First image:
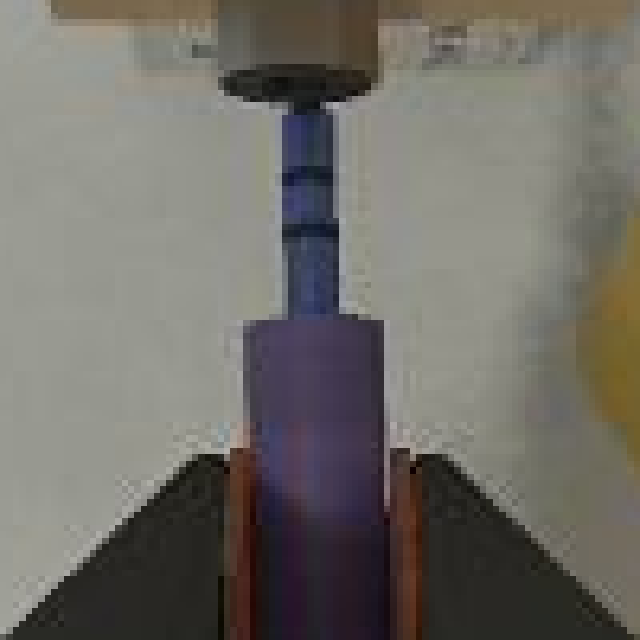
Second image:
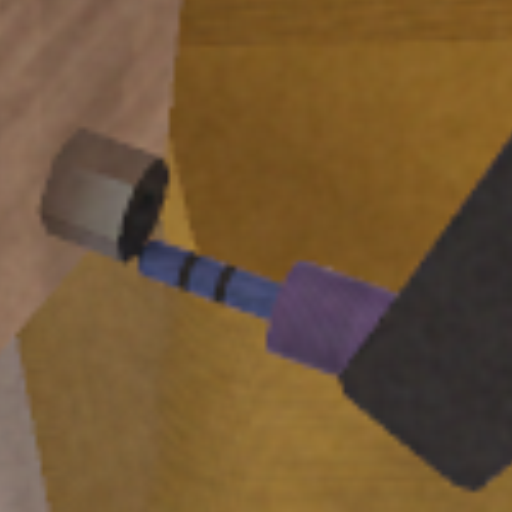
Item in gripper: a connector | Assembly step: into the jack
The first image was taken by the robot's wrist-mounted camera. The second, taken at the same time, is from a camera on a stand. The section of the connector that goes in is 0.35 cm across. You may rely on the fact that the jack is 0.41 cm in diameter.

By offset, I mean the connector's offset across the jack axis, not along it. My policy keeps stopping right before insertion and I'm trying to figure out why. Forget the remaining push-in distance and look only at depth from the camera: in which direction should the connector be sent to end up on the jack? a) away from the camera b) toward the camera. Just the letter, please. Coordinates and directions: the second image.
b

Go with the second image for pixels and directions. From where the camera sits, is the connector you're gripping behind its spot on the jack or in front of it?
Behind

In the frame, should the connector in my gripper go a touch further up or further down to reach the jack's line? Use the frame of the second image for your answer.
up

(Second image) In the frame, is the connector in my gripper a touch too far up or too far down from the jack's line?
down

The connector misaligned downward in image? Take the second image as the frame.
Yes
